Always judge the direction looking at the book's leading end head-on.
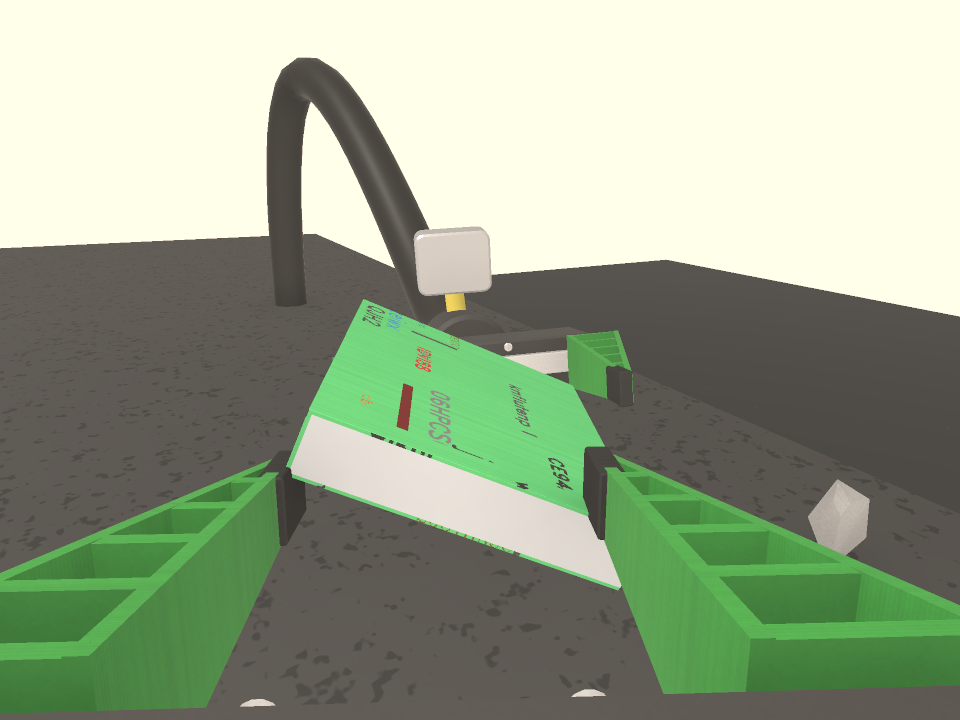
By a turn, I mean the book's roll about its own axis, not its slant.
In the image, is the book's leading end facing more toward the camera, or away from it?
away
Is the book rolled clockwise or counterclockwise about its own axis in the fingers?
counterclockwise
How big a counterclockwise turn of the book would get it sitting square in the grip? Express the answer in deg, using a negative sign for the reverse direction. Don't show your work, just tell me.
-24
